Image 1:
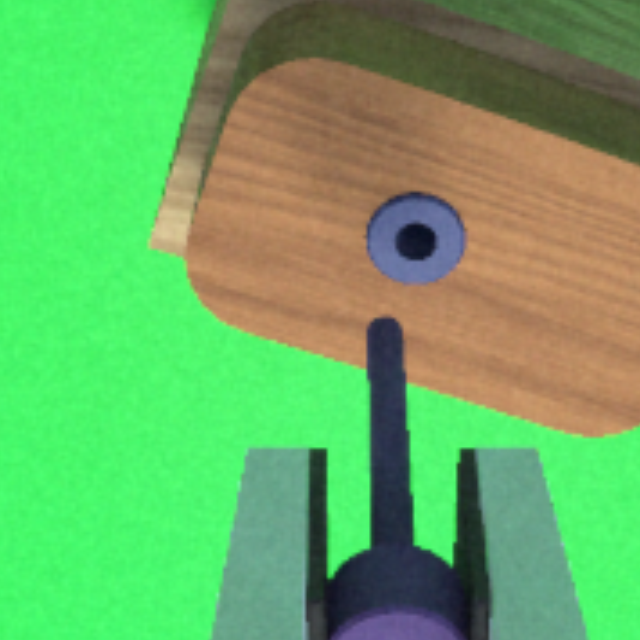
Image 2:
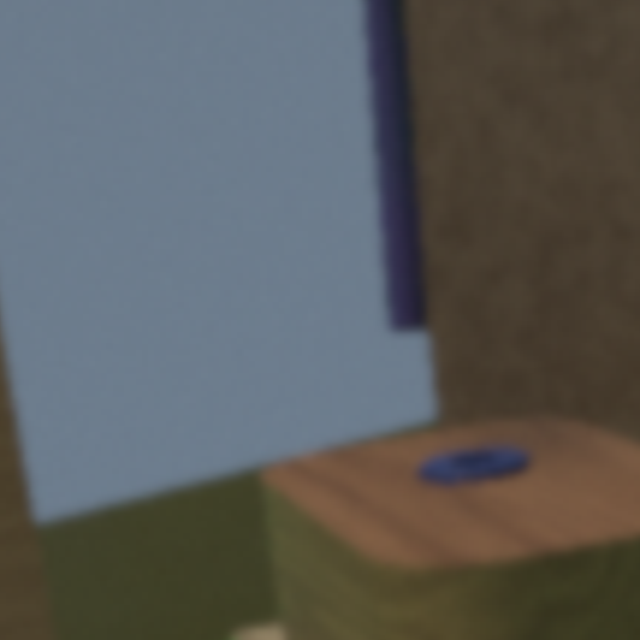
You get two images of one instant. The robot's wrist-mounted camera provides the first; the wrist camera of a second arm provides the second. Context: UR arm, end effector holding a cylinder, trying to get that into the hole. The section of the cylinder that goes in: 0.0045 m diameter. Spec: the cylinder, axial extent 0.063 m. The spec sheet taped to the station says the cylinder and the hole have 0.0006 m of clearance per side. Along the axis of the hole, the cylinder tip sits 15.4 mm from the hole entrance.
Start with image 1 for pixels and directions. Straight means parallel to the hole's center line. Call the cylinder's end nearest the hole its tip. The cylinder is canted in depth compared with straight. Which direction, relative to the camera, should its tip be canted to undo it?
Toward the camera
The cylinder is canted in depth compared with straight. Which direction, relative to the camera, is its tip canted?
Away from the camera
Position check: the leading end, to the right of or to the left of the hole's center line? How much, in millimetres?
left, 4.2 mm
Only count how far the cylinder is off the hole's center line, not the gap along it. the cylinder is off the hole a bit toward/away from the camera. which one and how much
away, 4.2 mm
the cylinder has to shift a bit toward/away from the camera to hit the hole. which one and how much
toward, 4.2 mm
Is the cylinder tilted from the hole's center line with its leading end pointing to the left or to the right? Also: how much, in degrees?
left, 1°
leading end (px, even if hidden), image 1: [384, 330]
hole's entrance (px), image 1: [415, 242]
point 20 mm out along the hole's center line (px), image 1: [419, 318]
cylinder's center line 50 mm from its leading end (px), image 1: [394, 576]
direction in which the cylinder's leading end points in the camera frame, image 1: [0.03, -0.57, 0.82]
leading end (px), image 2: [408, 330]
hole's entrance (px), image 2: [474, 459]
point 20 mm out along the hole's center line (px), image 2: [456, 284]
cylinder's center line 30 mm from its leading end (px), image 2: [387, 52]
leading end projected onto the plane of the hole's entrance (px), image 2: [423, 464]
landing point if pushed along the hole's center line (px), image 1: [384, 271]
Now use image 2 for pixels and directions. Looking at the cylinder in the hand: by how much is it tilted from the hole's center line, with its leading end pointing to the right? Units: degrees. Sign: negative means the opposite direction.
-2
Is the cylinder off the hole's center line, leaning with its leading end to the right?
no
